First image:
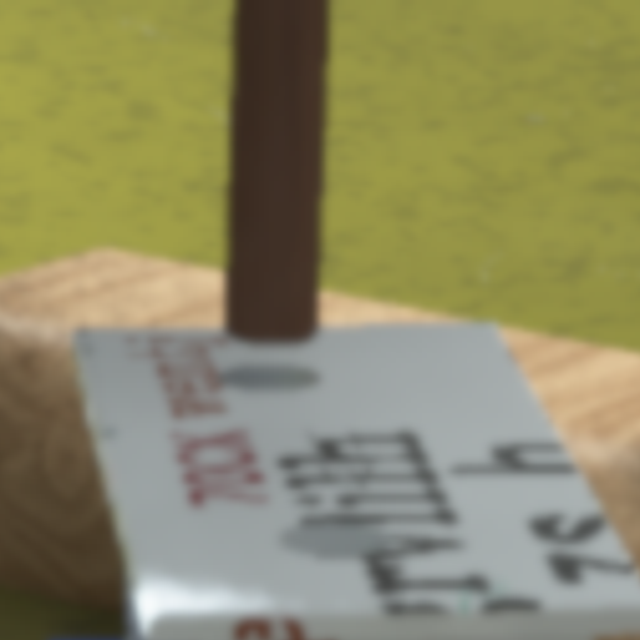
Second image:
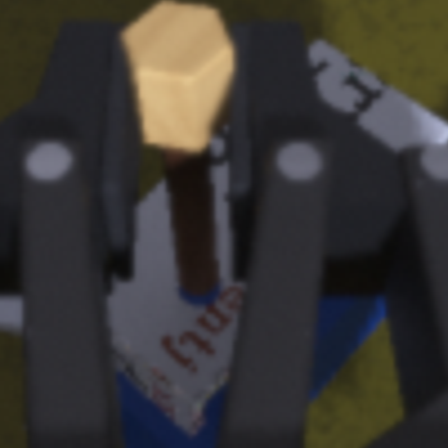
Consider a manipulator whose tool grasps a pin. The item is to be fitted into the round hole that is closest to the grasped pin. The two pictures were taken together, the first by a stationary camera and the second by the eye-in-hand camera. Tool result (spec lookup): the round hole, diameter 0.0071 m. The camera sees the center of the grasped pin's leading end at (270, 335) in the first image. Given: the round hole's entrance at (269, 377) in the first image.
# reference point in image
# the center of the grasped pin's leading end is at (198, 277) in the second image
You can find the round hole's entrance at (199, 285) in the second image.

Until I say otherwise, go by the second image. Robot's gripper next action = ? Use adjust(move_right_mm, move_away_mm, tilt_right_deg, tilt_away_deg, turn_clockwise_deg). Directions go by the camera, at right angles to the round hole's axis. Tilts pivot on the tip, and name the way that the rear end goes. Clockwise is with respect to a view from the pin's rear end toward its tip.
adjust(0.2, 0.1, 1, -1, 0)
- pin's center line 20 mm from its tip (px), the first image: (280, 40)
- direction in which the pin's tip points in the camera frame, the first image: [-0.05, 0.91, 0.41]
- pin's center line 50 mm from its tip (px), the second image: (180, 75)
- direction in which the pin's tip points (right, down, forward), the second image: [0.02, 0.65, 0.76]
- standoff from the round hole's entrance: 3 mm
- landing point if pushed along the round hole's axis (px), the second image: (198, 286)
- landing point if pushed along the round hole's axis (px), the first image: (270, 377)

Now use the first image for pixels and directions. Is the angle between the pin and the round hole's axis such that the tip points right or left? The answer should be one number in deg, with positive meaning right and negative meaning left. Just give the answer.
-1.7

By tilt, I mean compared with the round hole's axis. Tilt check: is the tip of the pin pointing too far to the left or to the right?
left
